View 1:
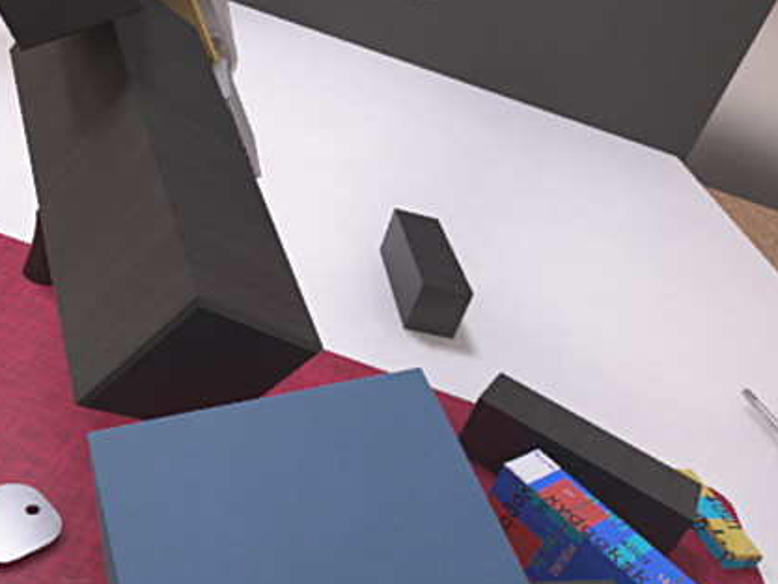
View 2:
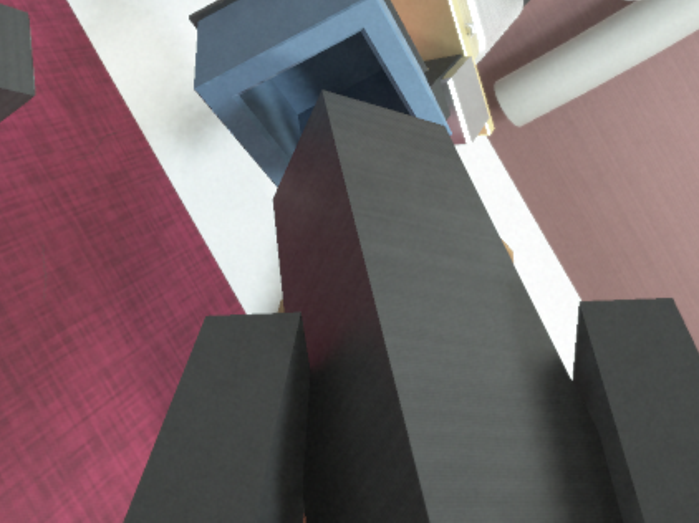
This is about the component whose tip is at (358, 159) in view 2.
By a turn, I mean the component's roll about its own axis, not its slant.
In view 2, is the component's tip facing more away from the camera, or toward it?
away
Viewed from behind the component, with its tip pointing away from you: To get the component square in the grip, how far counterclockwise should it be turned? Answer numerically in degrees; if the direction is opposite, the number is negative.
29
